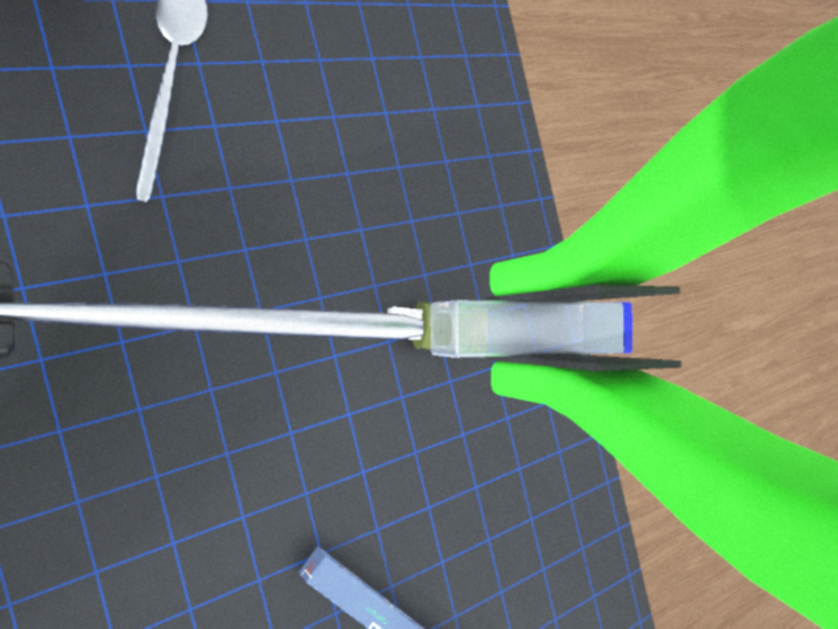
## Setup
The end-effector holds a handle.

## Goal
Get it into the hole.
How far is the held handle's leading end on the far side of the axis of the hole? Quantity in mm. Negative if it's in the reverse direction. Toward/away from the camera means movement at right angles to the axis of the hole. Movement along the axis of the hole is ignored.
8.6

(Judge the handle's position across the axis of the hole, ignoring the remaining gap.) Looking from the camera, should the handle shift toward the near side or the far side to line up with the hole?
Near side

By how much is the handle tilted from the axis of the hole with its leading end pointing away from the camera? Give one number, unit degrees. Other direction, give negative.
-17

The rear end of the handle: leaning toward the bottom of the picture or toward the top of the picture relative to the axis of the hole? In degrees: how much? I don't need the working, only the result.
3° up

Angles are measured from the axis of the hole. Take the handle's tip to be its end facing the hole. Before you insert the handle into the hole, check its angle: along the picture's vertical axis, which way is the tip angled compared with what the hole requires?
Down

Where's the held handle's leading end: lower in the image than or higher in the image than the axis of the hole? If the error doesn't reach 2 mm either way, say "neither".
neither
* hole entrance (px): (442, 328)
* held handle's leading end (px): (422, 327)
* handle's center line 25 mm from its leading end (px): (298, 322)
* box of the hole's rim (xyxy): [432, 310, 452, 347]
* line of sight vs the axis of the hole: 68°
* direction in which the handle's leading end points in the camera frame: [1.00, 0.04, 0.04]

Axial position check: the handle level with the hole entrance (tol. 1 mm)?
yes
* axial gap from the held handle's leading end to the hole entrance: 0.9 mm
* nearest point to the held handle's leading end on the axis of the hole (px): (437, 328)
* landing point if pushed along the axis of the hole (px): (426, 327)
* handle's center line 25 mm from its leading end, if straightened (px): (297, 328)
